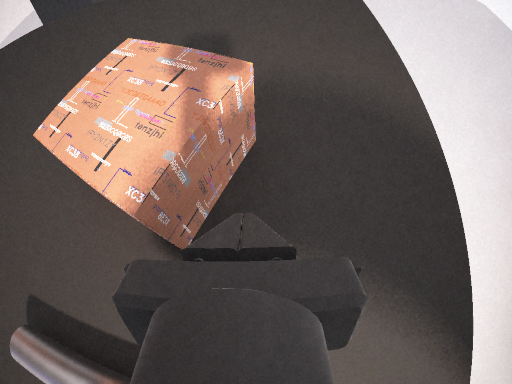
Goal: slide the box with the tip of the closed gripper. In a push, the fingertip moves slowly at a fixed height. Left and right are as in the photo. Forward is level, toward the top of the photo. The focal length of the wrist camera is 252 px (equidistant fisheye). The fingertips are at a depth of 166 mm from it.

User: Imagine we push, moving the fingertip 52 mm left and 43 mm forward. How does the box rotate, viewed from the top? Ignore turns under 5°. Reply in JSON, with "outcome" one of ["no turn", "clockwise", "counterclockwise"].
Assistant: {"outcome": "no turn"}

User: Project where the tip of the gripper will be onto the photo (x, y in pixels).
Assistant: (177, 165)

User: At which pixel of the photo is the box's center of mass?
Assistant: (147, 134)

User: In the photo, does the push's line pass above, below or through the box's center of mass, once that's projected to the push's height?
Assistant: Through it
